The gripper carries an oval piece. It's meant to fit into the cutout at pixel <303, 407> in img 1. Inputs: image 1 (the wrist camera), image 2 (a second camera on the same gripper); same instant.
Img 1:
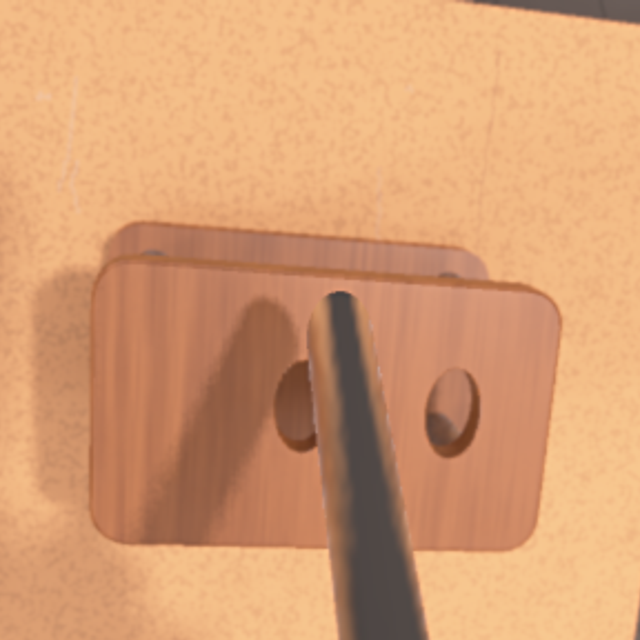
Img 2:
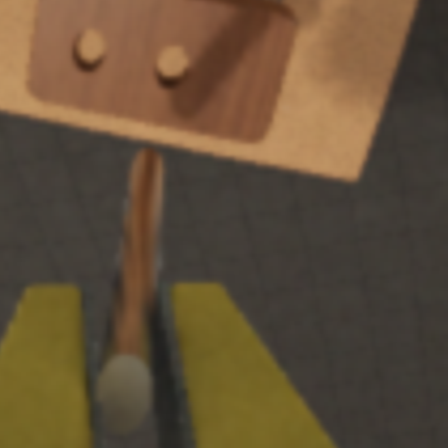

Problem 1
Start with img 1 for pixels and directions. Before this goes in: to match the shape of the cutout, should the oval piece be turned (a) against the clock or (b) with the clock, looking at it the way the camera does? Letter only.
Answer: b
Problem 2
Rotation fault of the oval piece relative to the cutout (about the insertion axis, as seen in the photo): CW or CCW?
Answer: CCW
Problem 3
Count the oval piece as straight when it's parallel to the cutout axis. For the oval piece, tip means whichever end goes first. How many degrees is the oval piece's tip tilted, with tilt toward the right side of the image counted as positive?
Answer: 2.9°
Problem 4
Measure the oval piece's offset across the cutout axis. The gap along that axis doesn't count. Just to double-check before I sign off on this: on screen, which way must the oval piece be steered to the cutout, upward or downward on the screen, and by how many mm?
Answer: Downward, 10.9 mm
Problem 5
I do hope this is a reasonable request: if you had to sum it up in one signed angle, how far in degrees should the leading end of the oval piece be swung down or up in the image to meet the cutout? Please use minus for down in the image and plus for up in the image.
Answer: -20.5°
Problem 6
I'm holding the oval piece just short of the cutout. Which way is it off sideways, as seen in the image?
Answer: Right.
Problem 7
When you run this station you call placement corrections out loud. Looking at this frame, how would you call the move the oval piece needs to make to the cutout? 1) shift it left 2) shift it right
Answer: 1
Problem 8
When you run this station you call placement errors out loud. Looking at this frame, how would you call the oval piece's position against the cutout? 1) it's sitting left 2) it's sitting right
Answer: 2
